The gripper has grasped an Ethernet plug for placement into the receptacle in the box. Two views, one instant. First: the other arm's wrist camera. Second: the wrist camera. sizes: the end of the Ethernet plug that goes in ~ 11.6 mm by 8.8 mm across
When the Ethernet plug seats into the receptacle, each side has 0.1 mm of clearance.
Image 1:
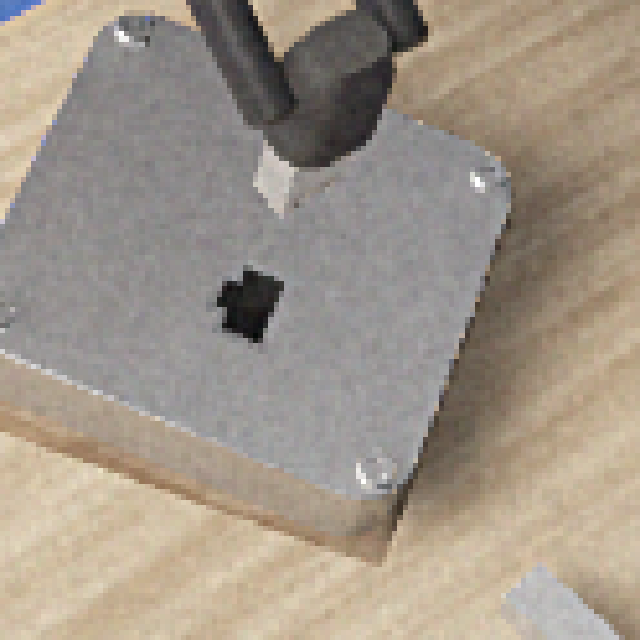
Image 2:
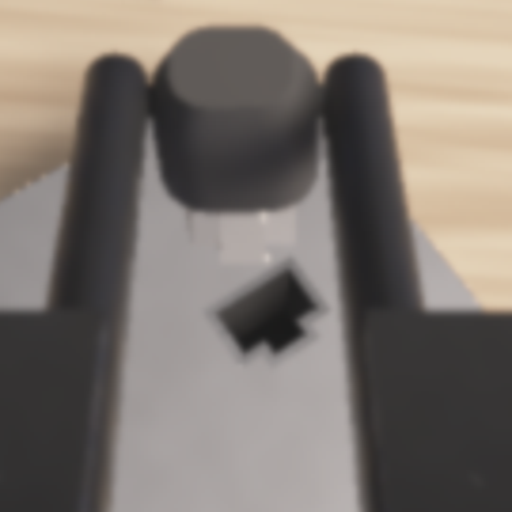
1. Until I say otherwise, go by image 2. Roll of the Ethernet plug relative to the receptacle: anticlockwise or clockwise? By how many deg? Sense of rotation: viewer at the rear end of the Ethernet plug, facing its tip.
33 deg clockwise
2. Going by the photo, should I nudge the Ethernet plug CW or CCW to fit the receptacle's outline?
Nudge it 33° CCW.
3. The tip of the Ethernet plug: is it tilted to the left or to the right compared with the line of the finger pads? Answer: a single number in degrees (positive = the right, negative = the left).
+2
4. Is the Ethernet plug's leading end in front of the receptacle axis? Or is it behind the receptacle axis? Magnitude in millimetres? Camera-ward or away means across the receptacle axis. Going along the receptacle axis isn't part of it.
2.3 mm in front
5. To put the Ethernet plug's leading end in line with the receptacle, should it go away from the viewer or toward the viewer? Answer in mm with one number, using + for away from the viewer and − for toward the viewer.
+2.3
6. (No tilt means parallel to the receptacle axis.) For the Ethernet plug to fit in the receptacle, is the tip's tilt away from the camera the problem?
Yes
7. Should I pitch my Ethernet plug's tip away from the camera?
No.
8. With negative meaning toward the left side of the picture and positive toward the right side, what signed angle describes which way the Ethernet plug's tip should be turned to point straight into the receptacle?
-3°
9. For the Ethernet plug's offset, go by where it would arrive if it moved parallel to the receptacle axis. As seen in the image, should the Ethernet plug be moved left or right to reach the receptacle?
Right
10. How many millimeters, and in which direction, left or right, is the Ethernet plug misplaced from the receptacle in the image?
3.5 mm, left
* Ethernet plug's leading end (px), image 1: [297, 184]
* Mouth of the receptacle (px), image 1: [252, 305]
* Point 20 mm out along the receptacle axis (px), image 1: [272, 246]
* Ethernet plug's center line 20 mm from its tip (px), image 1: [324, 106]
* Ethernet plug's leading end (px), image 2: [243, 218]
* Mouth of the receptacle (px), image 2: [266, 310]
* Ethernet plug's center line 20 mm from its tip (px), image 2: [237, 138]
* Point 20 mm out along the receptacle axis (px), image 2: [272, 247]
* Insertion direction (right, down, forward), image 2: [-0.01, 0.58, 0.82]
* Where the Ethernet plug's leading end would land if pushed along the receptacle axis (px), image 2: [238, 325]
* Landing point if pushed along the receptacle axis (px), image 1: [263, 284]
